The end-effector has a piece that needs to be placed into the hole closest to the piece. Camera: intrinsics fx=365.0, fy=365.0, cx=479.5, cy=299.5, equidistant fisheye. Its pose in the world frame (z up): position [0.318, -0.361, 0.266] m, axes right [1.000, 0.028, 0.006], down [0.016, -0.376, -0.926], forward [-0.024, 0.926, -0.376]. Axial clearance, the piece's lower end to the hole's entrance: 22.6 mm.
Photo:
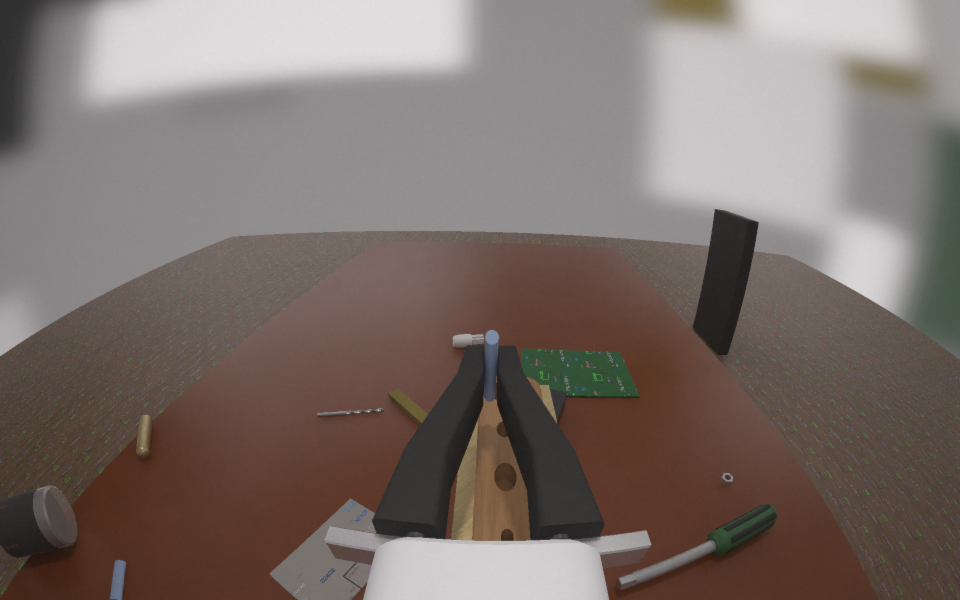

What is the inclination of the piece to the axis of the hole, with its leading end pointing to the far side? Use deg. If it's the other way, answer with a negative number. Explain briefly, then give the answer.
If it were straight, the piece would be seen about 53° from end-on
It's seen about 46° from end-on
Its top leans 53 - 46 = 7° to the near side, so its leading end points to the far side
Answer: +7

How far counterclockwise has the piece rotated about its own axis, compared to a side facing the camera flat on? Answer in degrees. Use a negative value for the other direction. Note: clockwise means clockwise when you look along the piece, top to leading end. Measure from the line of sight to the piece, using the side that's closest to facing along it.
+1

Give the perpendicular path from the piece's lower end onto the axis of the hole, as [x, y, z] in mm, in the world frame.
[8.0, -0.8, 0.0]

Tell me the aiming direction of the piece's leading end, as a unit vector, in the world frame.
[-0.01, 0.12, -0.99]

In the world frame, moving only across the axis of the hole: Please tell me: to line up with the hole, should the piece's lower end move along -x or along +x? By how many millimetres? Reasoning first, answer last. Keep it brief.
Move right ≈ 8.0 mm, along [1.00, -0.04, 0.00]
Move to the far side ≈ -0.5 mm, along [0.04, 1.00, 0.00]
x: 8.0 × 1.0 + -0.5 × 0.04 = 8.0 mm
Answer: 8.0 mm +x

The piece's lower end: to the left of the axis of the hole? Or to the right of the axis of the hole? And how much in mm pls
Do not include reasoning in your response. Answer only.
8.0 mm left

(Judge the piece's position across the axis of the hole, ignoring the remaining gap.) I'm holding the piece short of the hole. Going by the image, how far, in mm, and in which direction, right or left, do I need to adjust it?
8.0 mm, right
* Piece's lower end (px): (489, 393)
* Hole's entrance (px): (503, 428)
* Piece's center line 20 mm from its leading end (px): (490, 362)
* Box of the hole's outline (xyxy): [496, 421, 510, 436]
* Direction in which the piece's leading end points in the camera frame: [-0.02, 0.88, 0.48]
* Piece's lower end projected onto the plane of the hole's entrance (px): (488, 427)
